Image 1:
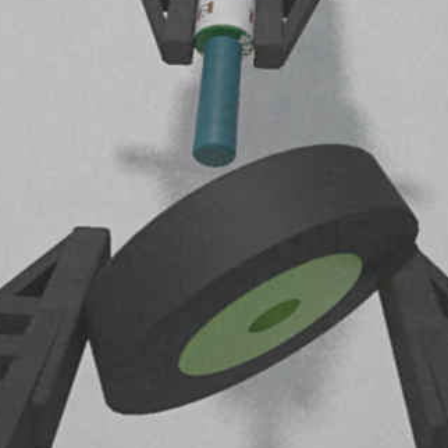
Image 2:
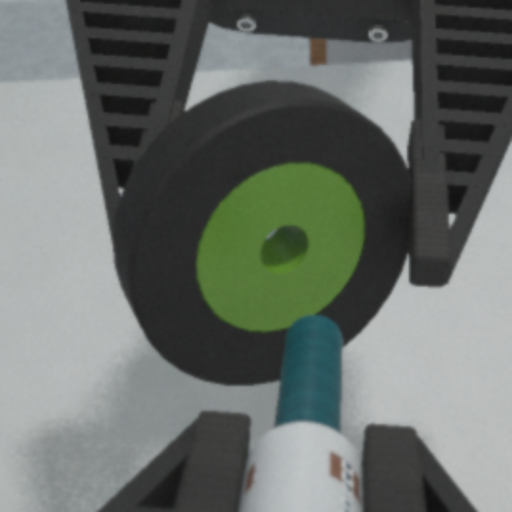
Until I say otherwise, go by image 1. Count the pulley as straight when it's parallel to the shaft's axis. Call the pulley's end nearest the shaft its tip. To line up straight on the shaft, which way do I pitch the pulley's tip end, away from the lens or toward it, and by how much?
Toward the lens, 2°
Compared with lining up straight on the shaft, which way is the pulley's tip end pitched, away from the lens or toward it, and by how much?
Away from the lens, 2°
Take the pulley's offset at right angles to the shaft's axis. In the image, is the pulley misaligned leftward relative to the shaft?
No
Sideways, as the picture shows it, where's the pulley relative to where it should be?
Too far right
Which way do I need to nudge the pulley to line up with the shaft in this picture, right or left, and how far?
Left, 6 mm
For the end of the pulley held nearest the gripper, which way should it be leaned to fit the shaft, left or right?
left
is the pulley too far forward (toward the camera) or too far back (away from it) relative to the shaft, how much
too far forward, 5 mm
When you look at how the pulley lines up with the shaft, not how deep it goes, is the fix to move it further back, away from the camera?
Yes
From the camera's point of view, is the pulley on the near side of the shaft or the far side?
The near side.
